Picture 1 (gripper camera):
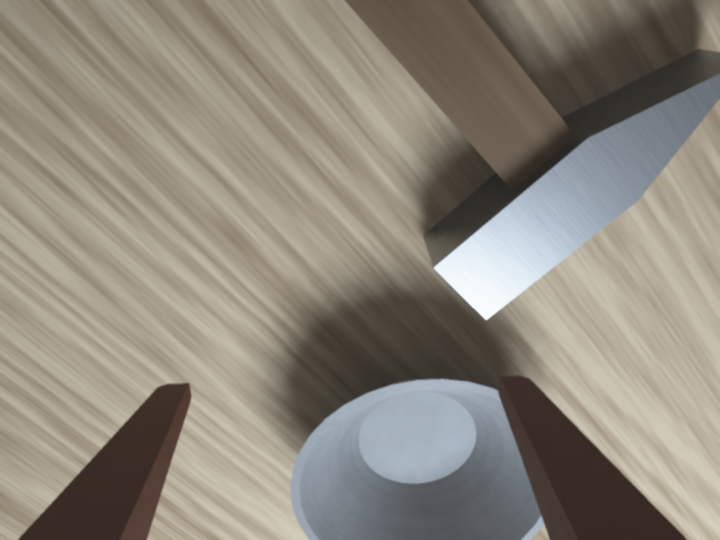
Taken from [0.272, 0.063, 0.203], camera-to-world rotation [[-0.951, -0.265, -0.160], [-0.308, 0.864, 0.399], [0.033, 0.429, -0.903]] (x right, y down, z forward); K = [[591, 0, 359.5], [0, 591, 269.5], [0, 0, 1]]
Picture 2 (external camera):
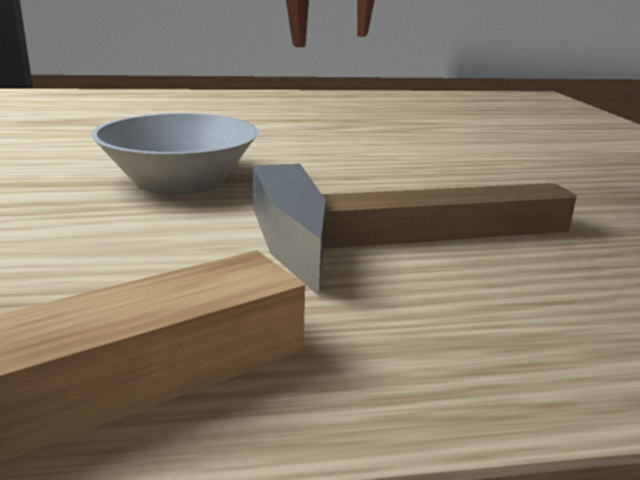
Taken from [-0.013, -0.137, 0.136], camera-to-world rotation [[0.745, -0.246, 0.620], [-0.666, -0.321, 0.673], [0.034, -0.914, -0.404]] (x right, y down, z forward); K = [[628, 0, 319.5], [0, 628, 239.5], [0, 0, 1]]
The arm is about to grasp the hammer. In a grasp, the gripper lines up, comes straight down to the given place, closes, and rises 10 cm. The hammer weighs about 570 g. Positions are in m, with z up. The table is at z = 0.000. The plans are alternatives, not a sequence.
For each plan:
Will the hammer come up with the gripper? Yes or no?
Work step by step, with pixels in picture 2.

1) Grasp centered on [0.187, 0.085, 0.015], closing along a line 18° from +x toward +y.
Open fingertips: [276, 243] and [345, 201]
Their height above the table: 0.015 m
Way in: clear.
The fingers overlap it by 0.013 m from their tips.
They meet a corner or a slope.
That's too steep for friction to hold.
Answer: No

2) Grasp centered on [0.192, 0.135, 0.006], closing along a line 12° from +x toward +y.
Open fingertips: [220, 224] and [299, 192]
Their height above the table: 0.006 m
Way in: clear.
The fingers overlap it by 0.022 m from their tips.
They meet a corner or a slope.
That's too steep for friction to hold.
Answer: No
